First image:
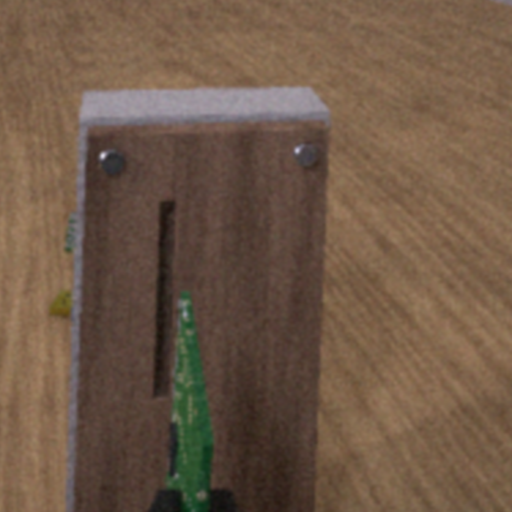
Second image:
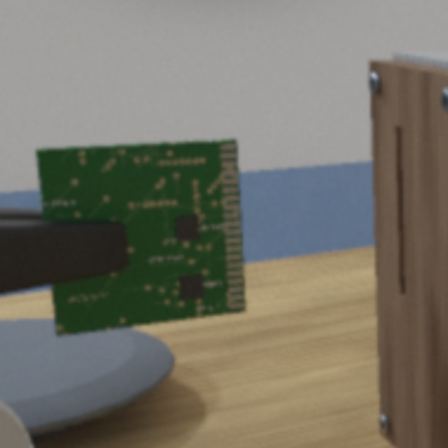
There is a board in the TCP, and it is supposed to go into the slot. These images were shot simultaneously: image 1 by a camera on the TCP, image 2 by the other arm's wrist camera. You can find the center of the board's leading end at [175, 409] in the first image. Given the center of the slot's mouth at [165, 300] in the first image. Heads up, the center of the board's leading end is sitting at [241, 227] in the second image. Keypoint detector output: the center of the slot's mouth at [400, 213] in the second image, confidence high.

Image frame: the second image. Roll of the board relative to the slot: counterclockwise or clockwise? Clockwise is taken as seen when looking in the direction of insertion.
clockwise
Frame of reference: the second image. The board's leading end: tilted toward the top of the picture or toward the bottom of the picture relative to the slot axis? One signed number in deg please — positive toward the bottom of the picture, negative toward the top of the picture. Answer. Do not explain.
0
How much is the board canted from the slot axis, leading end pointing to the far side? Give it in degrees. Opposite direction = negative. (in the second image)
0
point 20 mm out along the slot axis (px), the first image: [169, 348]
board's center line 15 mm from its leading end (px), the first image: [181, 465]
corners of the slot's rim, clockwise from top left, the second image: [395, 126], [401, 128], [405, 297], [399, 294]
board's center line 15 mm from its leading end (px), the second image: [175, 233]
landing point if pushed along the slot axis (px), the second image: [400, 212]
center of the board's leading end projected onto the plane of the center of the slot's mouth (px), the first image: [164, 299]
